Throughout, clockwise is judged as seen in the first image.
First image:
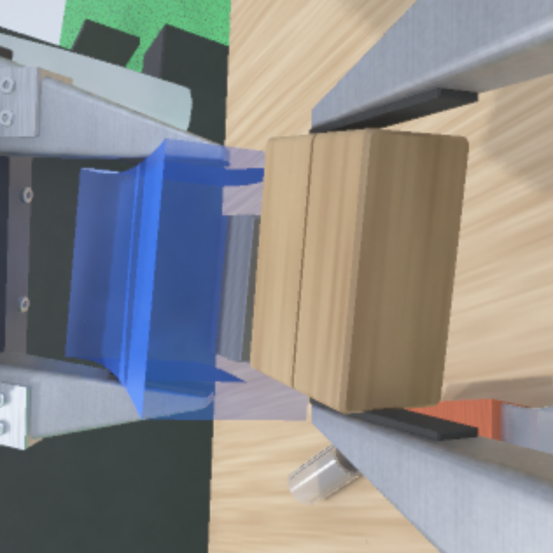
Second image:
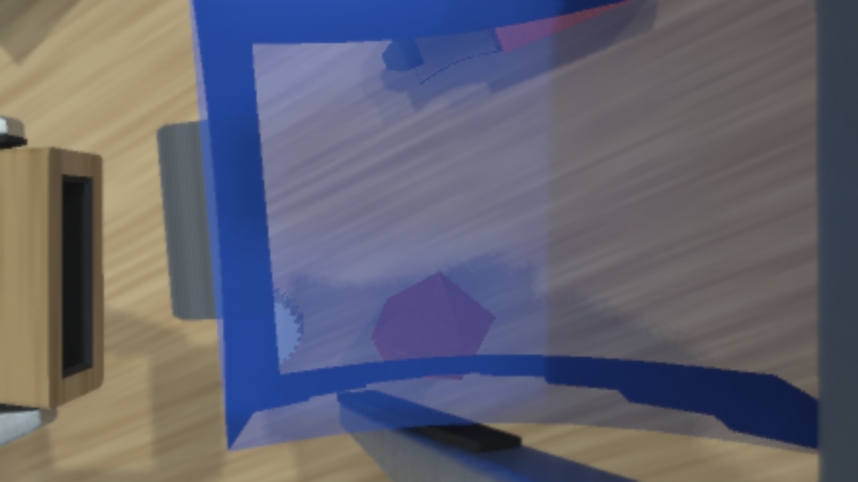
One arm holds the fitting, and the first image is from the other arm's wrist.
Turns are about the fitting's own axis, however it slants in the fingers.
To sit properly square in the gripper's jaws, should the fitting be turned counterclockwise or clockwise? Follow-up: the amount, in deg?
3.5° counterclockwise

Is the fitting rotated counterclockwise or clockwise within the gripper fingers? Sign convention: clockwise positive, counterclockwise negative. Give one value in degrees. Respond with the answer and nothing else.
+3.5
